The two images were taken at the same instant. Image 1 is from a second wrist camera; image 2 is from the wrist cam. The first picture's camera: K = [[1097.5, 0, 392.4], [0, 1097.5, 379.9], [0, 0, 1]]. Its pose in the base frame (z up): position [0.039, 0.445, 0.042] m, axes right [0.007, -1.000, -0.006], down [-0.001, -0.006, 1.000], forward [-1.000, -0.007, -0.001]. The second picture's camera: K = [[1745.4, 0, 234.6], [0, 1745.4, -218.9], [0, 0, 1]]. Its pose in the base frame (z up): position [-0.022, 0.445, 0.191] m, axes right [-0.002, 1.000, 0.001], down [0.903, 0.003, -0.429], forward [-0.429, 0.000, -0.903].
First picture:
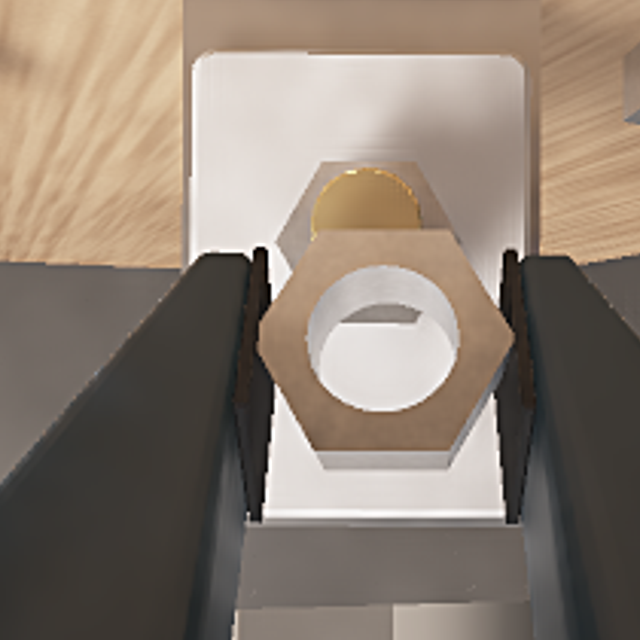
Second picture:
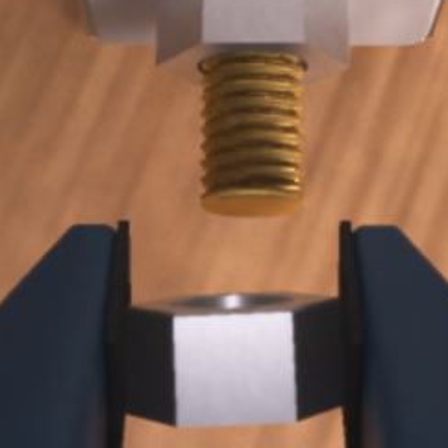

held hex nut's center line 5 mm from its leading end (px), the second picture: (234, 364)

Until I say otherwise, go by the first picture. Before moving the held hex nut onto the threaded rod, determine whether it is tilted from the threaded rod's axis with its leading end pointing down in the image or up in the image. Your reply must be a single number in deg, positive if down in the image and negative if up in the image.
14

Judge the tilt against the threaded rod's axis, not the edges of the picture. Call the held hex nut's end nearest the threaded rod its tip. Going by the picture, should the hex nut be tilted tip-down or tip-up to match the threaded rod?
tip-up
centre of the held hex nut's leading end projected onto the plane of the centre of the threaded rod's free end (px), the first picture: (387, 369)

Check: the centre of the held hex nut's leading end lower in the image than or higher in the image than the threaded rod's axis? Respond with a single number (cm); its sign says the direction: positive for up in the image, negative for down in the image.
-1.27

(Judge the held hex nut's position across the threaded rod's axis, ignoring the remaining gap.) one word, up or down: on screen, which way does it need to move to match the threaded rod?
up

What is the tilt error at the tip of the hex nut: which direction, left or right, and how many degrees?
Right, 2°

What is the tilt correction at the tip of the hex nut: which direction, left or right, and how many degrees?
Left, 2°
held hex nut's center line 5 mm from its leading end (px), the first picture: (384, 350)
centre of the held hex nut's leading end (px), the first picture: (387, 368)
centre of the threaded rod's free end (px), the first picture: (366, 222)
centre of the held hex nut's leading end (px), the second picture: (232, 301)
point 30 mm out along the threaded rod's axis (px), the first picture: (357, 149)
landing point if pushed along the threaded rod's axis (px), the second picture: (232, 176)

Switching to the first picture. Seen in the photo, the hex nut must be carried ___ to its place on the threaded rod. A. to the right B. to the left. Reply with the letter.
B

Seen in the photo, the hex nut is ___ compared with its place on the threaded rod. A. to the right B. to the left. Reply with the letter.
A
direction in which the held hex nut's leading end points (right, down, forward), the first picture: [0.03, 0.24, 0.97]
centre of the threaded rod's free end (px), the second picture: (252, 207)
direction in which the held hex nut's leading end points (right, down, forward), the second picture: [-0.04, -0.98, 0.20]
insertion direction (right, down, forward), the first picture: [-0.01, 0.00, 1.00]
